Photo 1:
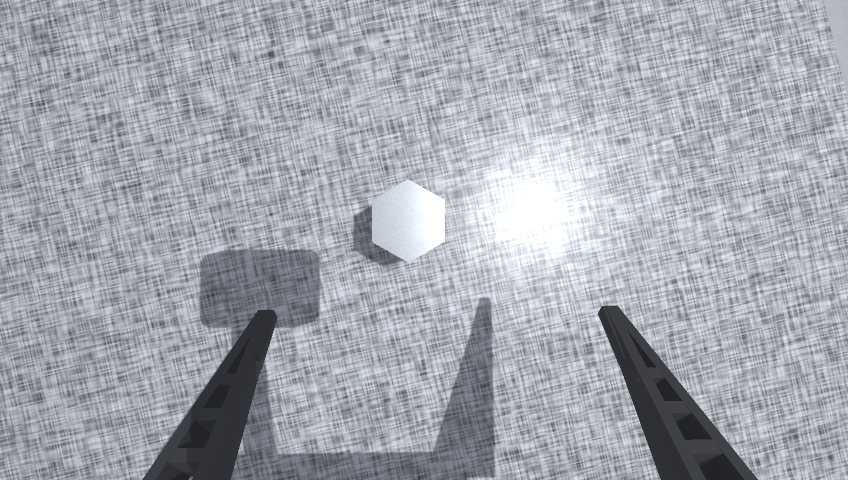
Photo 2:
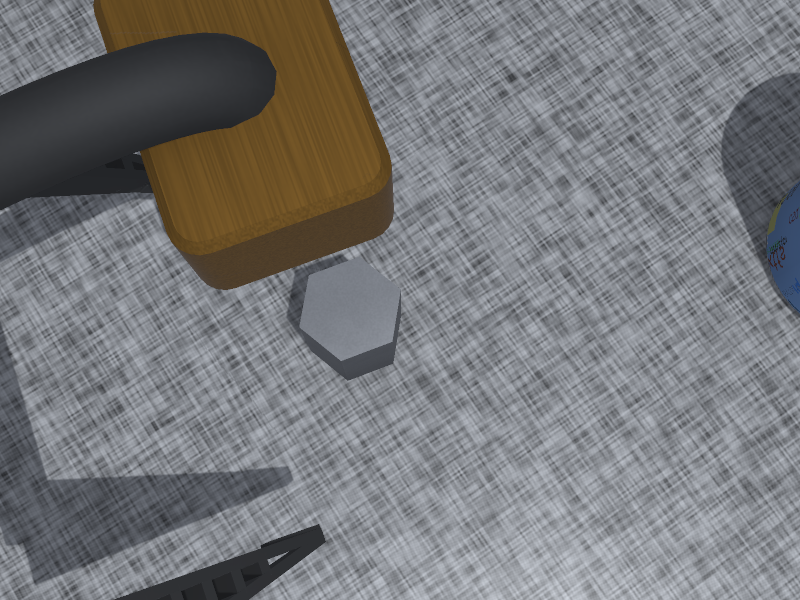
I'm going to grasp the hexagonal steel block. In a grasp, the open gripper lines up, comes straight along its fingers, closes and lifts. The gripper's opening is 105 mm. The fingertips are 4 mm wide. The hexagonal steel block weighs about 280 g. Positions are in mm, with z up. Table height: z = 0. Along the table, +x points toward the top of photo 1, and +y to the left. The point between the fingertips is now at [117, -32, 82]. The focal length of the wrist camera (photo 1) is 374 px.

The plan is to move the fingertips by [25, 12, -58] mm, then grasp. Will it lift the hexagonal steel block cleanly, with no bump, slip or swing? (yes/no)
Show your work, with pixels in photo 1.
Open fingertips: [298, 237] and [516, 235]
Their height above the table: 24 mm
Way in: clear.
The fingers overlap it by 18 mm from their tips.
Width at the pads: 30 mm
Once gripped, the pads press on it head-on.
Weight: about 280 g
Center of mass: [409, 223]
The pads can hold that.
Answer: yes

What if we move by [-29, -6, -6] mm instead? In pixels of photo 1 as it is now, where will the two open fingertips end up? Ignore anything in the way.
[301, 395] and [610, 391]

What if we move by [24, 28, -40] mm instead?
[247, 239] and [491, 236]

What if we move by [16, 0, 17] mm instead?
[252, 268] and [628, 264]

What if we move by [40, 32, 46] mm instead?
[26, 155] and [550, 151]
